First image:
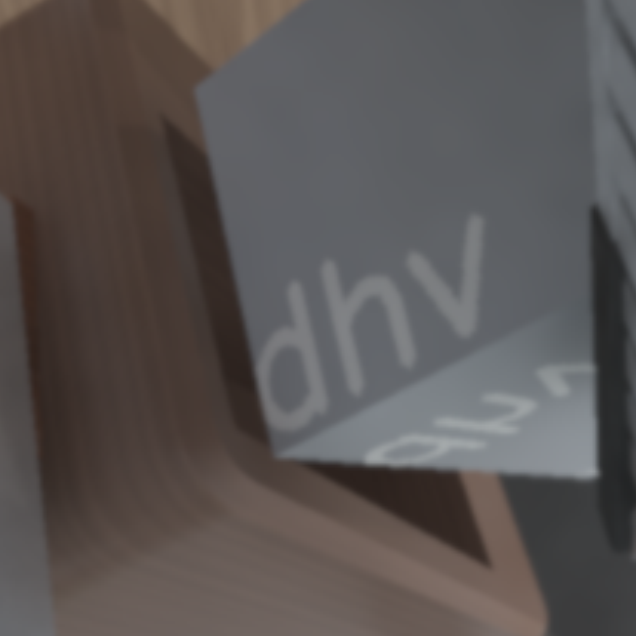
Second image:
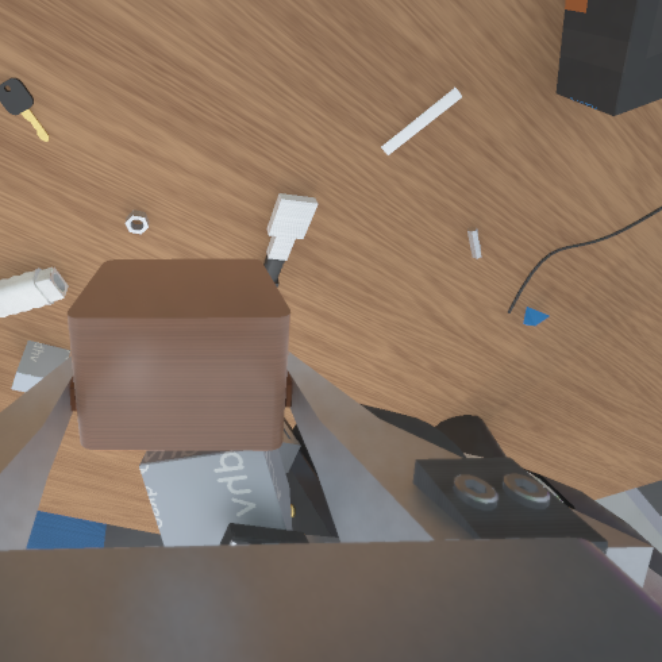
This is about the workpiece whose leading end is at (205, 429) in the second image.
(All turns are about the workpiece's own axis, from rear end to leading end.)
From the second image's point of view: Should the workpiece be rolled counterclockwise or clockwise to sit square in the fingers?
counterclockwise
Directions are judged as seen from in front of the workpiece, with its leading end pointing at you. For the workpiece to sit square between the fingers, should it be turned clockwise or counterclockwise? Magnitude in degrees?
counterclockwise, 22°
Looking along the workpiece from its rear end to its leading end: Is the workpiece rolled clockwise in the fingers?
no
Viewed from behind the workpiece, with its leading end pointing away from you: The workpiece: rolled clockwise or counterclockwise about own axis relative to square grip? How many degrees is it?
counterclockwise, 22°
